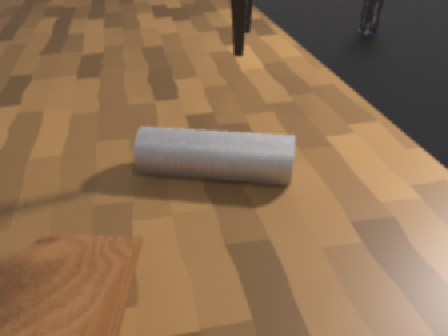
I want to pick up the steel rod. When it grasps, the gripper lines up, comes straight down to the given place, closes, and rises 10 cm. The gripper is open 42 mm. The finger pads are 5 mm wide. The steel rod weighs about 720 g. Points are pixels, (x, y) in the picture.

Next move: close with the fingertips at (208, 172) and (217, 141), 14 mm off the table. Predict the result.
It's held firmly, and lifts cleanly.
